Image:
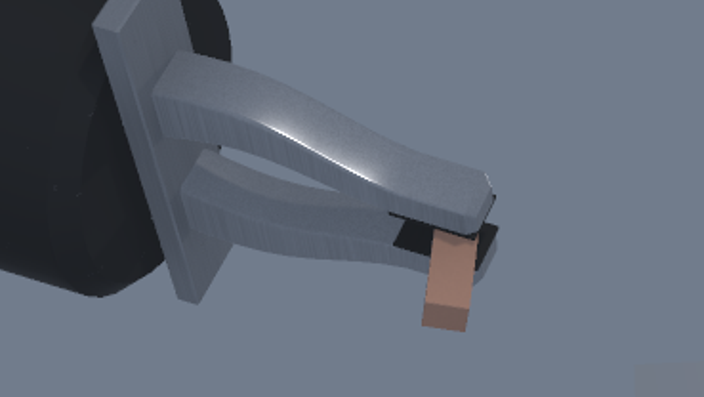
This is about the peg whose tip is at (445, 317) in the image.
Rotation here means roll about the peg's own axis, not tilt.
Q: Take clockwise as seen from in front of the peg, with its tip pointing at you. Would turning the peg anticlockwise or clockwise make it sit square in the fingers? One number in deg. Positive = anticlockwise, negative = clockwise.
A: +10
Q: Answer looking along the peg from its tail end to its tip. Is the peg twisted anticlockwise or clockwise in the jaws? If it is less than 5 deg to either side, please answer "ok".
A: Anticlockwise
